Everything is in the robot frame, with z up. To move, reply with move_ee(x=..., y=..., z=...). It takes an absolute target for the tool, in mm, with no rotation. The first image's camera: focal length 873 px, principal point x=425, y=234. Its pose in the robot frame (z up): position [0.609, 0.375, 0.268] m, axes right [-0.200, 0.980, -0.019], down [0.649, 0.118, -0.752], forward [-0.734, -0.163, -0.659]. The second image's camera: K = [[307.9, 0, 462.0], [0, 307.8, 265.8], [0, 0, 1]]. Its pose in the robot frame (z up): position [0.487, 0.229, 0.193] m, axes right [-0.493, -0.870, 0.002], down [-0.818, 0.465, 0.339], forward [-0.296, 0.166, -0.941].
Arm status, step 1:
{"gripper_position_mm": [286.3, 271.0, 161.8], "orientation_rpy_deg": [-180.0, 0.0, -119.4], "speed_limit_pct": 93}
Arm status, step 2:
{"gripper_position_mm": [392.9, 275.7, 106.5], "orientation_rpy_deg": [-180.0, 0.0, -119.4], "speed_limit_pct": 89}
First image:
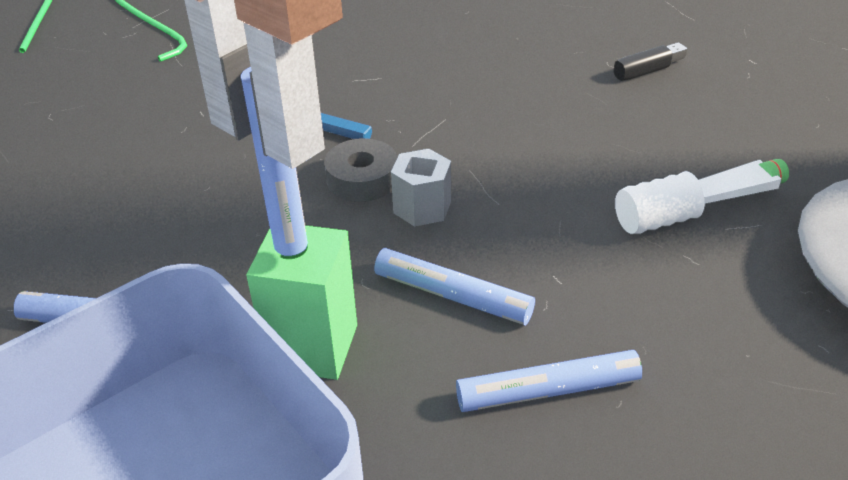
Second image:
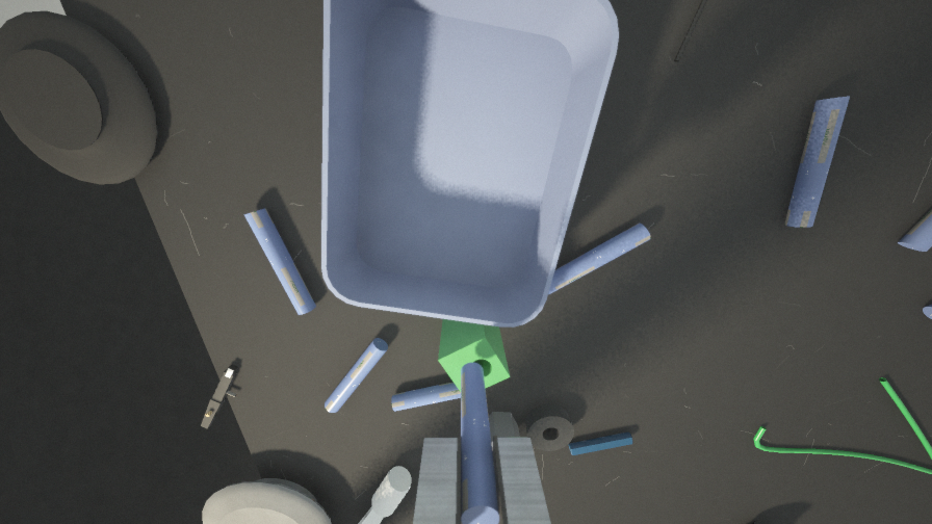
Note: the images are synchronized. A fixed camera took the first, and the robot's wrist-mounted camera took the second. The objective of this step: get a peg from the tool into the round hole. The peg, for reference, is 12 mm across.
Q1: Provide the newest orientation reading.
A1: [-180.0, 0.0, -119.4]
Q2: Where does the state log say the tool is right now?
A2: [392.9, 275.7, 106.5]
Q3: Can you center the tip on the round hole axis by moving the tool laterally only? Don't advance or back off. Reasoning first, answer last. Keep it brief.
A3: Now at [392.9, 275.7, 106.5]
Move by [-6.0, -2.7, 0.0]
x: 392.9 - 6.0 = 386.9
y: 275.7 - 2.7 = 273.0
z: 106.5 + 0.0 = 106.5
Answer: move_ee(x=386.9, y=273.0, z=106.5)
